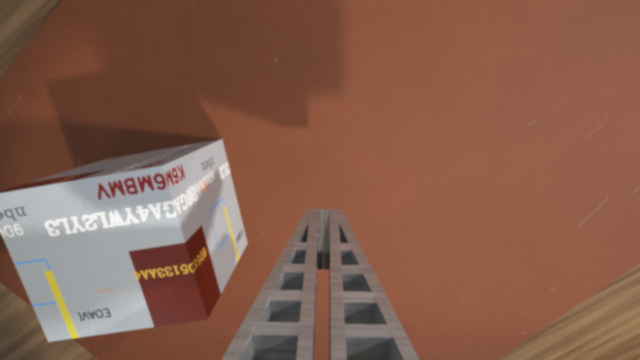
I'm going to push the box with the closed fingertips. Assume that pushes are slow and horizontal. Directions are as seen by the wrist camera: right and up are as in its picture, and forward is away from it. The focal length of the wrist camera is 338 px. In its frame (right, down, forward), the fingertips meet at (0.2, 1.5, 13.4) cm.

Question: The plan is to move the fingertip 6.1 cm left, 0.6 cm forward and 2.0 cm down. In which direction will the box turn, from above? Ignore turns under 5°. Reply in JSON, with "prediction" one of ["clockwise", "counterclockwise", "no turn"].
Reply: {"prediction": "clockwise"}

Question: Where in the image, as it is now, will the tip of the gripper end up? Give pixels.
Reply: (176, 264)

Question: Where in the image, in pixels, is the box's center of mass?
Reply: (148, 225)
